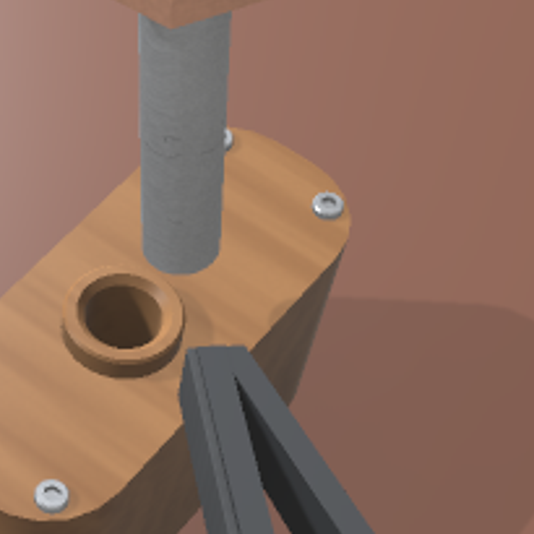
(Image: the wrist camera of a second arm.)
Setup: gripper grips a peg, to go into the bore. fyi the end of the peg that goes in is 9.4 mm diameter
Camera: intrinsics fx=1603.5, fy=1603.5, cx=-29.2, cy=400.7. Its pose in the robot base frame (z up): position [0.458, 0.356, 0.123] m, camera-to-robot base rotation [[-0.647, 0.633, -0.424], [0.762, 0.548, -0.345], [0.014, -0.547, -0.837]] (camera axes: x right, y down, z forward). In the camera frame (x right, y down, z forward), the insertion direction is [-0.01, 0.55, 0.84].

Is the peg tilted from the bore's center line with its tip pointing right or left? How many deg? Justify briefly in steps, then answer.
Tip at [180, 244]
30 mm back along its center line: [183, 59]
If it were straight, that would be at [216, 63]
The difference has a component of 32.7 px left
At about 9.67 px/mm, that's 32.7 / 9.67 = 3.4 mm
Its tail end leans asin(3.4 / 30) = 7° that way, so its tip points right
Answer: right, 7 degrees

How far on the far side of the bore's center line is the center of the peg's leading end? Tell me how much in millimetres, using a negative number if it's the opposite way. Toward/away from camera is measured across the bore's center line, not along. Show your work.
Tip at [180, 244], bore at [124, 311]
Gap along the axis ≈ 11.1 mm
Pushed straight in, it lands at [170, 300]
Its miss has a component of 18.9 px farther from the camera
Scale that way ≈ 6.4 px/mm
Offset = 18.9 / 6.4 = 3.0 mm
Answer: 3.0

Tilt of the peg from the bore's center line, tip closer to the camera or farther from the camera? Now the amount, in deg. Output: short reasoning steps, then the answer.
Tip at [180, 244]
30 mm back along its center line: [183, 59]
If it were straight, that would be at [216, 63]
The difference has a component of 0.2 px closer to the camera
At about 6.88 px/mm, that's 0.2 / 6.88 = 0.0 mm
Its tail end leans asin(0.0 / 30) = 0° that way
Answer: 0 degrees

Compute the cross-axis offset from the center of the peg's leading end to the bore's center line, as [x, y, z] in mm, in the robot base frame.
[5.2, -3.2, 0.0]

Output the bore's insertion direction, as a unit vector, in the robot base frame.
[0.00, 0.00, -1.00]

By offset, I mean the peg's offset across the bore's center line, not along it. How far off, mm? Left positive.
-5.3 mm

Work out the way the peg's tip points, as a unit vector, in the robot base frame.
[-0.06, 0.10, -0.99]

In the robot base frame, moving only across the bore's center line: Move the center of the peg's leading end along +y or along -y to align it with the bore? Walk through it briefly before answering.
Move right ≈ -5.3 mm, along [-0.48, 0.88, 0.00]
Move farther from the camera ≈ -3.0 mm, along [-0.88, -0.48, 0.00]
y: -5.3 × 0.88 + -3.0 × -0.48 = -3.2 mm
Answer: -y

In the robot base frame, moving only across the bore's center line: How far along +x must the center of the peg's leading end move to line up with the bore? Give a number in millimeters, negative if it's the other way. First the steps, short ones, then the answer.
Move right ≈ -5.3 mm, along [-0.48, 0.88, 0.00]
Move farther from the camera ≈ -3.0 mm, along [-0.88, -0.48, 0.00]
x: -5.3 × -0.48 + -3.0 × -0.88 = 5.2 mm
Answer: 5.2
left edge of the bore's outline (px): [85, 305]
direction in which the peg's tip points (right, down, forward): [0.10, 0.56, 0.82]
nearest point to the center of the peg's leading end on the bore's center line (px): [133, 256]
